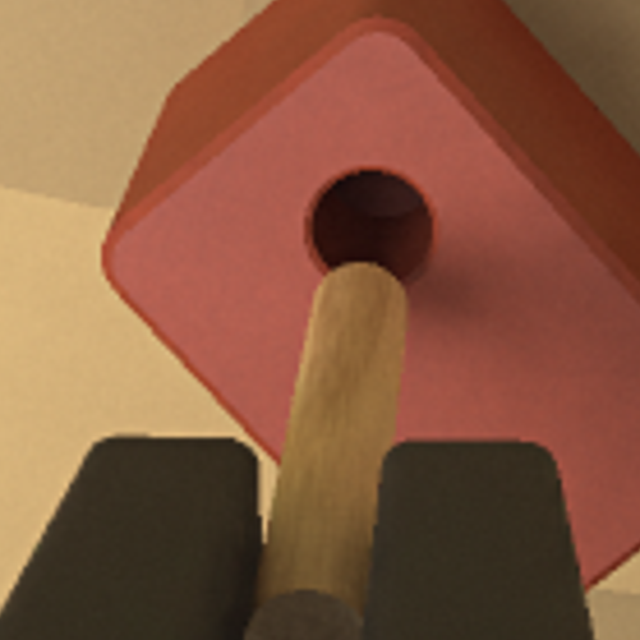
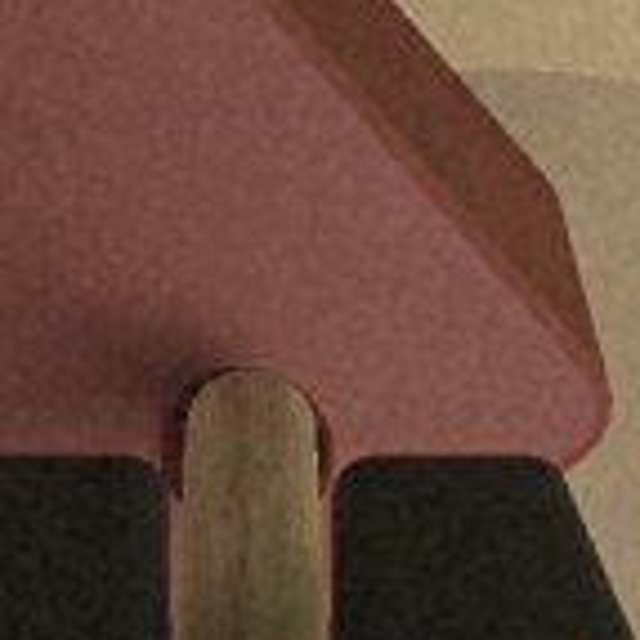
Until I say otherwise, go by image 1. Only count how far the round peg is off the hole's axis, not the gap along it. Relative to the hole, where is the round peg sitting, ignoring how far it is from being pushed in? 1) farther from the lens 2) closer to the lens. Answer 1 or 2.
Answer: 1
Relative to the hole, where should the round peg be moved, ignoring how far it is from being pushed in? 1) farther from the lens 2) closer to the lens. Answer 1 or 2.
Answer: 2
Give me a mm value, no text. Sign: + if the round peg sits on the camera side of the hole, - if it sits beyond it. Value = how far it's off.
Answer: -3.3
